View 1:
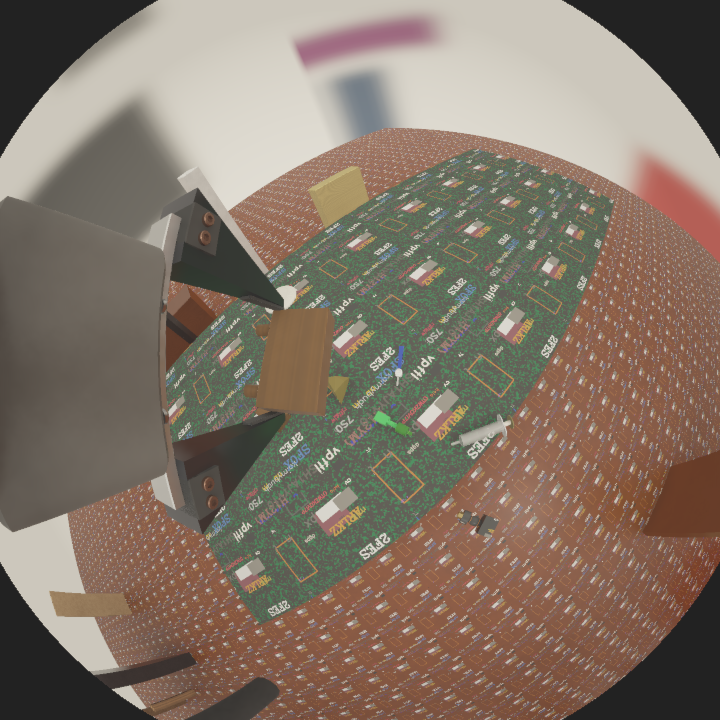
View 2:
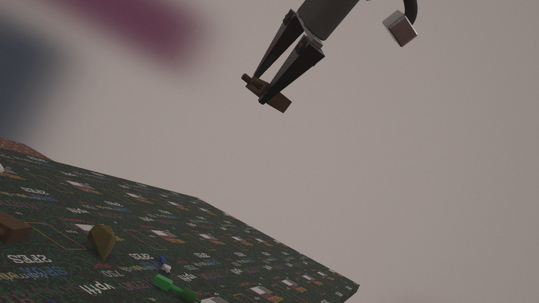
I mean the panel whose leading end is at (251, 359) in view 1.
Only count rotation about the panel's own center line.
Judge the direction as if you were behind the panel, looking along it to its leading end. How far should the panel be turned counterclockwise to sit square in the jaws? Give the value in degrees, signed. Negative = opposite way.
+19
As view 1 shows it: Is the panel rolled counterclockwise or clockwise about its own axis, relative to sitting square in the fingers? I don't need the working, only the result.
clockwise
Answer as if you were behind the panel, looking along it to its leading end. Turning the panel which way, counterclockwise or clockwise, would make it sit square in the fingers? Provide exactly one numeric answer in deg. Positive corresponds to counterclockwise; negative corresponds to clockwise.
+19
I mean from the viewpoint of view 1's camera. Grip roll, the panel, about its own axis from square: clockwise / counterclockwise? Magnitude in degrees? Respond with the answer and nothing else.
clockwise, 19 deg
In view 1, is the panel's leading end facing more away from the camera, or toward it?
away
